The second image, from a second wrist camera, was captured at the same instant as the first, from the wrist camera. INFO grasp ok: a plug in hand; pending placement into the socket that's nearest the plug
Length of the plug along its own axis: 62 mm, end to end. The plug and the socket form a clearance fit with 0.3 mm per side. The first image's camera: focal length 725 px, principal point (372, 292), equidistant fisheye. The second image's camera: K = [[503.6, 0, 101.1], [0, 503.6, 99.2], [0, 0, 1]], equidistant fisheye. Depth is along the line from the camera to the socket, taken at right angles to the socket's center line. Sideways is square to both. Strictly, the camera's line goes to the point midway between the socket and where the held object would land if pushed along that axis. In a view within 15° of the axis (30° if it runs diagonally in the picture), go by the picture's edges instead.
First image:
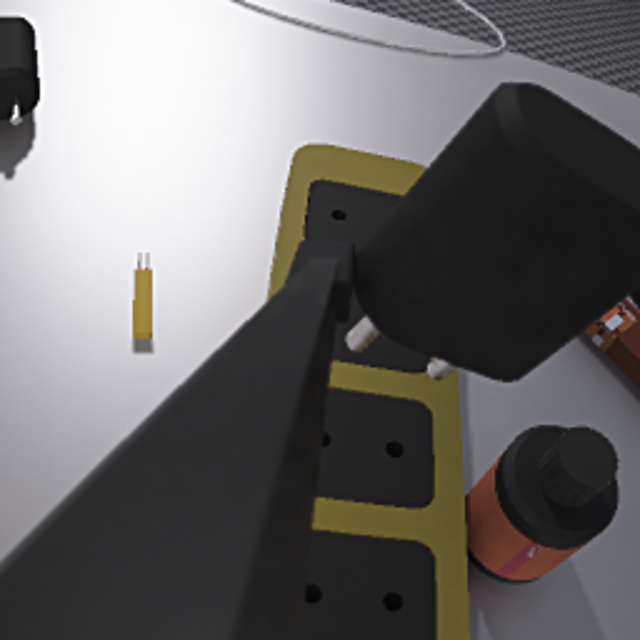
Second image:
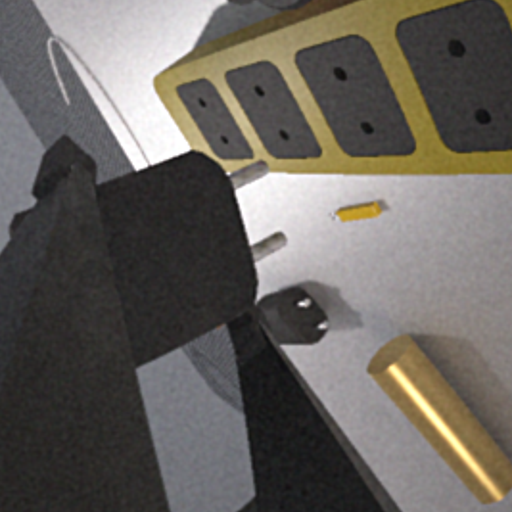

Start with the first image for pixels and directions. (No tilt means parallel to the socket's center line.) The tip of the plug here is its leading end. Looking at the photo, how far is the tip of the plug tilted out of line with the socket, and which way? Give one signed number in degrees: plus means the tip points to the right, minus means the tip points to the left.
-16°

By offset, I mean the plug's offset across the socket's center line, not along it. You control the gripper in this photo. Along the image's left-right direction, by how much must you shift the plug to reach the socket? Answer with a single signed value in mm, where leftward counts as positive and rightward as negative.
-1.0 mm

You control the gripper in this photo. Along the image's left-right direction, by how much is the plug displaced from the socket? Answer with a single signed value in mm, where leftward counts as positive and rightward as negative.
+1.0 mm

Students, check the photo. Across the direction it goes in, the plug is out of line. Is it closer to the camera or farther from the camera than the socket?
Closer

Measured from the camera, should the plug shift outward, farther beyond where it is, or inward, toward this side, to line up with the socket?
Outward
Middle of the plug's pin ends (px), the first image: (395, 358)
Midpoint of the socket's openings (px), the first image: (358, 444)
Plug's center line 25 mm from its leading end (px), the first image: (469, 290)
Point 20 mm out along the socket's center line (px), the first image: (378, 404)
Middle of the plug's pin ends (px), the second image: (274, 203)
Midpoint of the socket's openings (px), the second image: (354, 101)
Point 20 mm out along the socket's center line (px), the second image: (316, 141)
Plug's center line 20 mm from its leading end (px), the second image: (209, 235)
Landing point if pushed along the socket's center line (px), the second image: (366, 107)
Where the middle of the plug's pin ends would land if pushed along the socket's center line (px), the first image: (348, 455)
